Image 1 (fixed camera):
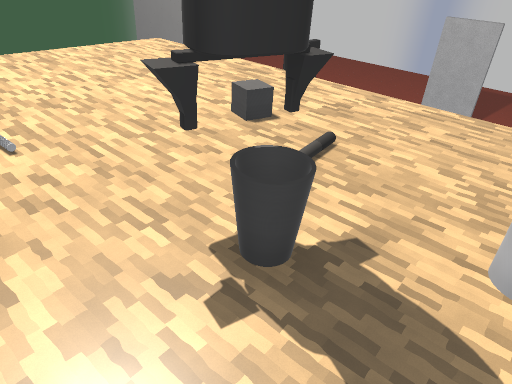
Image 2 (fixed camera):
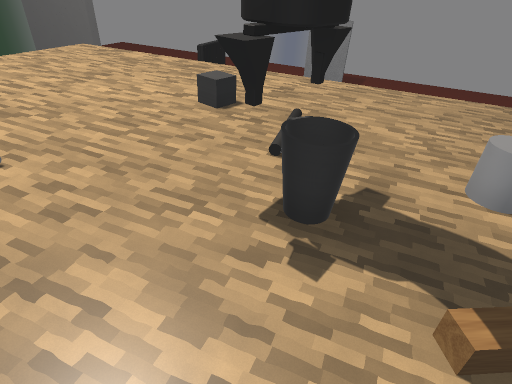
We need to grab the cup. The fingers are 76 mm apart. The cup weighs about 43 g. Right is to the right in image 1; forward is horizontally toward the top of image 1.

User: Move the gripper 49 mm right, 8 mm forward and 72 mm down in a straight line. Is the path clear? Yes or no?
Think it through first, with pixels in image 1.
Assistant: Path of the gripper's tip: [243, 118] to [299, 200]
Height above the table: 105 mm to 32 mm
After 39 mm, a finger hits the cup at [229, 162].
Answer: No
